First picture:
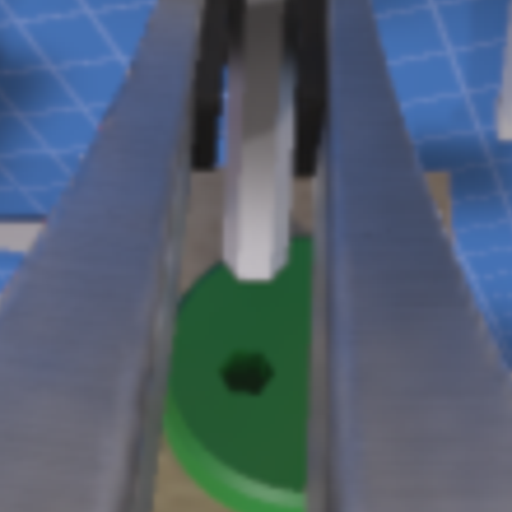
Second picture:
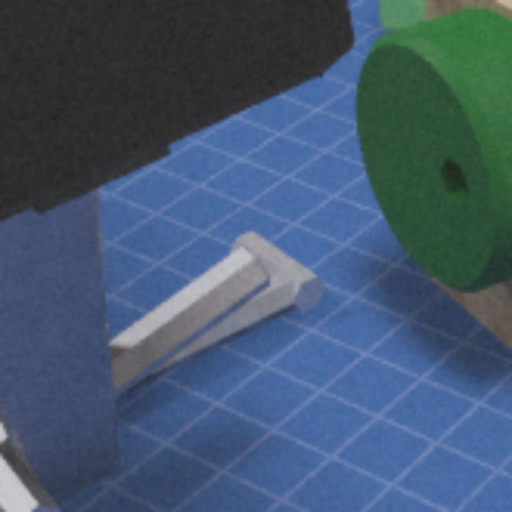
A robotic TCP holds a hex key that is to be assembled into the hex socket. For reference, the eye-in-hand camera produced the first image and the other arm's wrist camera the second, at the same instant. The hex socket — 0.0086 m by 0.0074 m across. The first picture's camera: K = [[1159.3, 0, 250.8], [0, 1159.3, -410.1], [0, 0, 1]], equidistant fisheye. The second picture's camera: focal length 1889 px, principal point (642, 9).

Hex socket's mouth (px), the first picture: (246, 372)
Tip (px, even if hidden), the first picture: (255, 262)
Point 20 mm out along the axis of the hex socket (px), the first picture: (250, 324)
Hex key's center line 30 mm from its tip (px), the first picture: (262, 76)
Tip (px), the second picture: (258, 264)
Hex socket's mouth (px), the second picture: (454, 181)
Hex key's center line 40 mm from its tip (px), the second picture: (35, 426)
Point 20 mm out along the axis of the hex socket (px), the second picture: (349, 219)
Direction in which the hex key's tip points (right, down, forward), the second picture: [0.74, -0.54, 0.40]
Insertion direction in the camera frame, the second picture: [0.78, -0.26, 0.57]
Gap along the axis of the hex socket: 36.4 mm
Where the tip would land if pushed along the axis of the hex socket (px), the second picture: (455, 191)
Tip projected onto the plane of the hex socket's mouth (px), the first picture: (246, 360)

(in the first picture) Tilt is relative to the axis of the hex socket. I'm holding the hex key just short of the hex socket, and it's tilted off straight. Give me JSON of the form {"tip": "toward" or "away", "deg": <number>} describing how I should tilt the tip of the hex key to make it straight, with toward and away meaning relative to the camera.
{"tip": "away", "deg": 19}

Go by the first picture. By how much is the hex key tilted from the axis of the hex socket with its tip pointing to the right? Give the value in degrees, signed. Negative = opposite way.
2

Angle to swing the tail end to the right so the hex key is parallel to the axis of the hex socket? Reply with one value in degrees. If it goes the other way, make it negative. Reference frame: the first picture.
2

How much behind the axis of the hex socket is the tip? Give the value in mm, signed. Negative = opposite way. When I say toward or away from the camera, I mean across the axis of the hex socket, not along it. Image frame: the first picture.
2.0

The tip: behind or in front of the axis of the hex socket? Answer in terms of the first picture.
Behind

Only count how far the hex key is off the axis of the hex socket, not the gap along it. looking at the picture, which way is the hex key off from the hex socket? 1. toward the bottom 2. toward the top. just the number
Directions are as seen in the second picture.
1

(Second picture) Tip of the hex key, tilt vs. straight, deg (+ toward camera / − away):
11°

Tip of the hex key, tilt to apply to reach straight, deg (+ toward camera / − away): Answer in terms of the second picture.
-11°
